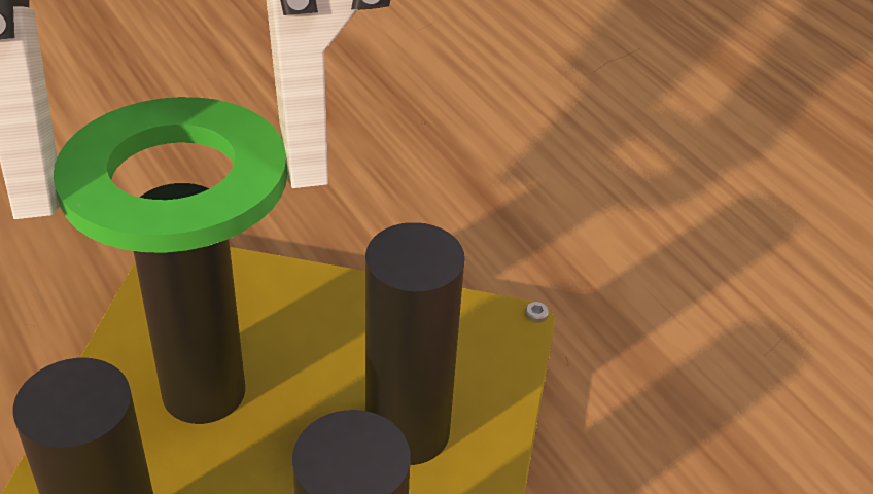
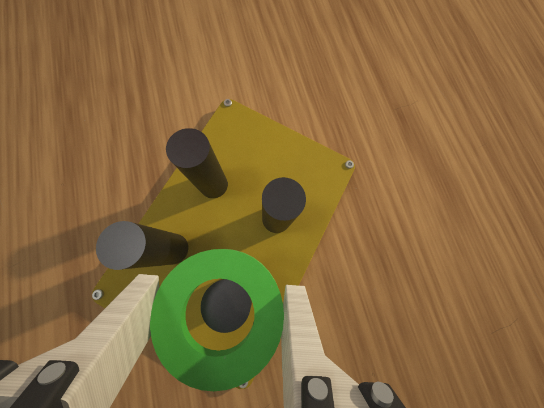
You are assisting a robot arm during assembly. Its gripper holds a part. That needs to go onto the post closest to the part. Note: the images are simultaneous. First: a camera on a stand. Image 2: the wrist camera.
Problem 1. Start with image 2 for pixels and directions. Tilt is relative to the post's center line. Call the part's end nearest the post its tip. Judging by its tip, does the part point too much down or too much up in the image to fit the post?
up

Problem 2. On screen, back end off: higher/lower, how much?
Lower, 3°

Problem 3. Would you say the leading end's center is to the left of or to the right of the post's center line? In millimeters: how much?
0.6 mm left

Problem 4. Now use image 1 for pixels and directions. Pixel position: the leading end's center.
[174, 179]

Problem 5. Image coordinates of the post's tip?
[176, 214]

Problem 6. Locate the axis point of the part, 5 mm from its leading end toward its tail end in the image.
[171, 160]

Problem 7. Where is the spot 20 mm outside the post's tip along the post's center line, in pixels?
[166, 143]

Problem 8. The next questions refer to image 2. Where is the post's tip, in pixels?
[225, 305]

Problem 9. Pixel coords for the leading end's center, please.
[220, 312]

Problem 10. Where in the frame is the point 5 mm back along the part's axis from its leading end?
[218, 316]

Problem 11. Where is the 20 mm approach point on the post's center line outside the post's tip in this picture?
[216, 317]

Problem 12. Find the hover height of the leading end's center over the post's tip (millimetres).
9.5

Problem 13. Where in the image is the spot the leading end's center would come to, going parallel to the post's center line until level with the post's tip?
[224, 307]

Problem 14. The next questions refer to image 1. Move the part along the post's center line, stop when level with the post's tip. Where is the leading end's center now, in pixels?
[179, 211]
